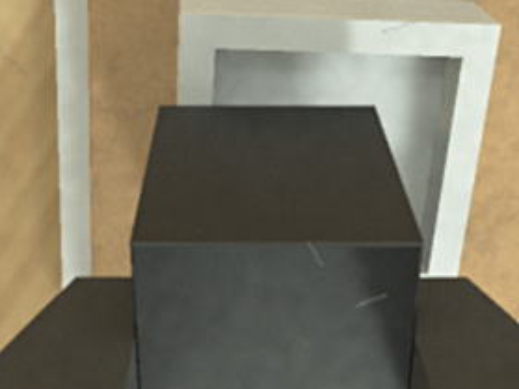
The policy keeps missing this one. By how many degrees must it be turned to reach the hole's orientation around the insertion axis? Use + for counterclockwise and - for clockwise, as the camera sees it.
-3°

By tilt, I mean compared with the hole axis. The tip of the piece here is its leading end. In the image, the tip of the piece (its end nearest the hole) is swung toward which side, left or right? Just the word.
right

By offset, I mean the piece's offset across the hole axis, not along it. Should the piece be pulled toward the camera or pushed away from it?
pulled

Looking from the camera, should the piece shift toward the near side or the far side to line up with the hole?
Near side

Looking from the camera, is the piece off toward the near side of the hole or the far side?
Far side

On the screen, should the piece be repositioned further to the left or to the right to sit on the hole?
It should be repositioned further to the right.

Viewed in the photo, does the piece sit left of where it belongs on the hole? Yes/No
Yes

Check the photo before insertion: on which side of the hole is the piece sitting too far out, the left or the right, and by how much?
The left, 8 mm
